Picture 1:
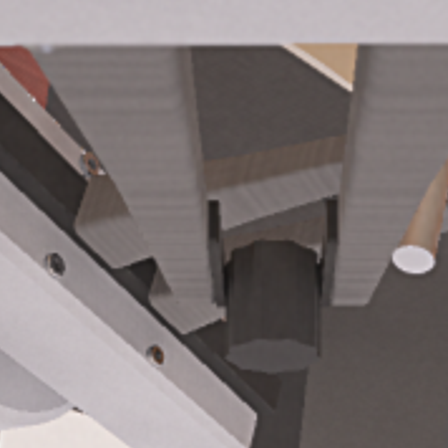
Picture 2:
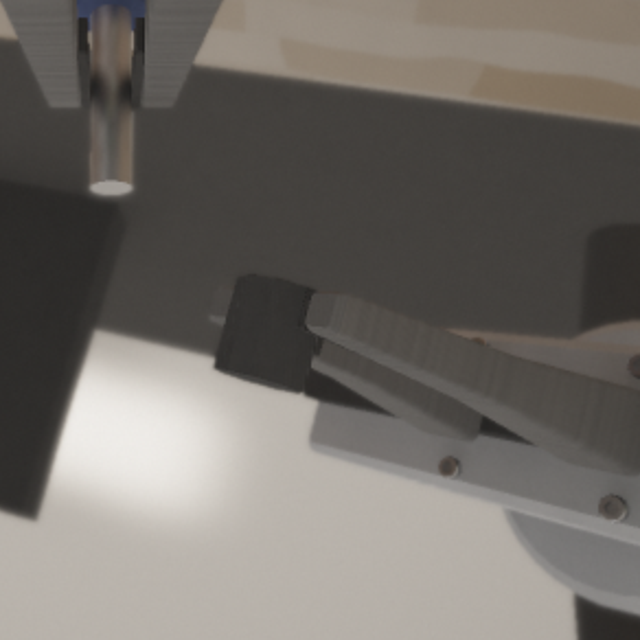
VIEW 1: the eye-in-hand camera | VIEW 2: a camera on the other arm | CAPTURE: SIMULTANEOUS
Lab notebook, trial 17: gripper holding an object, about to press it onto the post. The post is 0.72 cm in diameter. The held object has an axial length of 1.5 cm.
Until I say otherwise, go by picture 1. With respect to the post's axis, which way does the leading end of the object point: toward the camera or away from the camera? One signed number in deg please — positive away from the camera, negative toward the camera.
-10
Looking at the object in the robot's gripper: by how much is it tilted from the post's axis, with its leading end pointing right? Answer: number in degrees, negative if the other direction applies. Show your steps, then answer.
Leading end at (273, 260)
10 mm back along its center line: (273, 322)
If it were straight, that would be at (257, 315)
The difference has a component of 15.7 px right
At about 6.68 px/mm, that's 15.7 / 6.68 = 2.4 mm
Its tail end leans asin(2.4 / 10) = 14° that way, so its leading end points left
Answer: -14
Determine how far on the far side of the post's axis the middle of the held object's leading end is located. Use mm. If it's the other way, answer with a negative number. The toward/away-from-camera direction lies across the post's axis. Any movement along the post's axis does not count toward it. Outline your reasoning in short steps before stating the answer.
Picture 1: leading end at (273, 260), post at (413, 259)
Picture 2: leading end at (282, 287), post at (111, 188)
Let g be the gap along the axis, d the offset away from picture 1's camera, and s the offset to the right in picture 1
s ≈ -22.1 mm
In picture 1 it looks 3.8 mm out along the axis: 0.79 g + 0.61 d + 0.05 s = 3.8
In picture 2 it looks 15.6 mm out along the axis: 0.94 g - 0.2 d + 0.27 s = 15.6
Solving: g = 19.3 mm, d = -17.0 mm
Answer: -17.0
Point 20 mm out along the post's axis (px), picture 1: (392, 357)
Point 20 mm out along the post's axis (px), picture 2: (111, 302)
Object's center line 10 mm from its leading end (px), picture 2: (266, 348)
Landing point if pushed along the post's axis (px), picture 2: (277, 173)
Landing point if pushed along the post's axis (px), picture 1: (300, 162)
